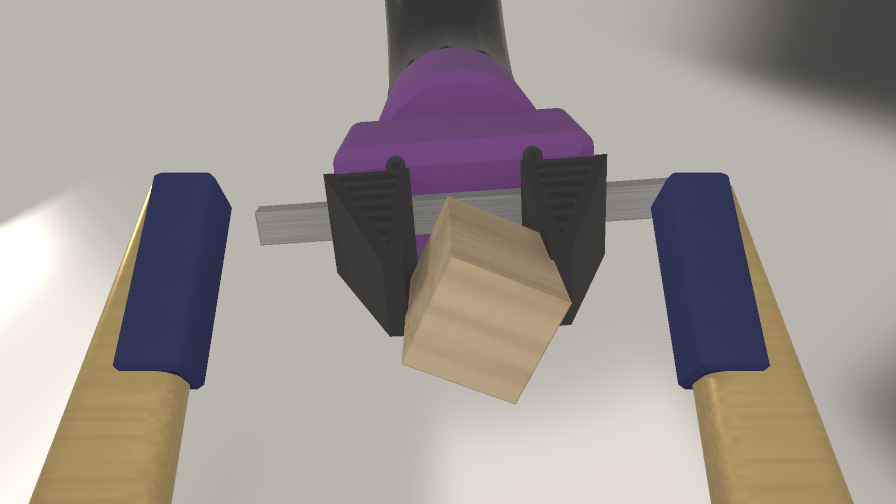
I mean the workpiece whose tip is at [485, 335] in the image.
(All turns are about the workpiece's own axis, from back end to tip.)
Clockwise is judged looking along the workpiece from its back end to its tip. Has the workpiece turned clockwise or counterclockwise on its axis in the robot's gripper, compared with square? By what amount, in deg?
counterclockwise, 27°
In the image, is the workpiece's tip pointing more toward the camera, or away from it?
toward
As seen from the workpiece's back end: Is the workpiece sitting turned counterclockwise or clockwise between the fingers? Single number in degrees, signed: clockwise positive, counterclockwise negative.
-27
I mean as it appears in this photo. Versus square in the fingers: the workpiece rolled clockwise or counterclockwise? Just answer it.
clockwise
